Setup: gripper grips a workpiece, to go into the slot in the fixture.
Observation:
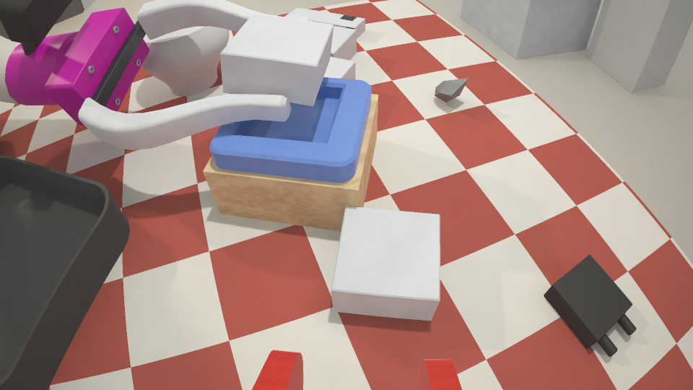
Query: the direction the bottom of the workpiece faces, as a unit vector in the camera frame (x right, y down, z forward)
[-0.12, 0.64, 0.76]
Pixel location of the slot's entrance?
[290, 106]
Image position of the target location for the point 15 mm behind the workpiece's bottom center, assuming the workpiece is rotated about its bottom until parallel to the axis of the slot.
[276, 51]
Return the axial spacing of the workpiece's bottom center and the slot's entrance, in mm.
14.6
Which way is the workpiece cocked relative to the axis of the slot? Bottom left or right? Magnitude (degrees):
8° left
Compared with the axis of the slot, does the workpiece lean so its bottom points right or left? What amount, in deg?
8° left
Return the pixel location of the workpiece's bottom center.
[279, 75]
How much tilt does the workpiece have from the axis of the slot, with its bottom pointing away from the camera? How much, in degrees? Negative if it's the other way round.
2
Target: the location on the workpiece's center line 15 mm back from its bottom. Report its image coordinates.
[280, 51]
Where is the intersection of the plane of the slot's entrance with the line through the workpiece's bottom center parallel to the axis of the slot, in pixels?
[282, 96]
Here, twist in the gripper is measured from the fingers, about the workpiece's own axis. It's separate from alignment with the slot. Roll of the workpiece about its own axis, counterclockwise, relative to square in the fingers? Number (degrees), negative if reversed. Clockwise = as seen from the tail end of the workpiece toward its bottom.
0
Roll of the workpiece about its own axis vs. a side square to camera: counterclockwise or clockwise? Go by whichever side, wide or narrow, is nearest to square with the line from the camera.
clockwise
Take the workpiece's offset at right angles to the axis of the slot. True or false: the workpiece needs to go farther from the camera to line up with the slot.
False
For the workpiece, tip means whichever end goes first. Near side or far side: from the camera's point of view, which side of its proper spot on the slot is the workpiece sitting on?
Far side
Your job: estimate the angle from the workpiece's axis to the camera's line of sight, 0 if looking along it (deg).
57
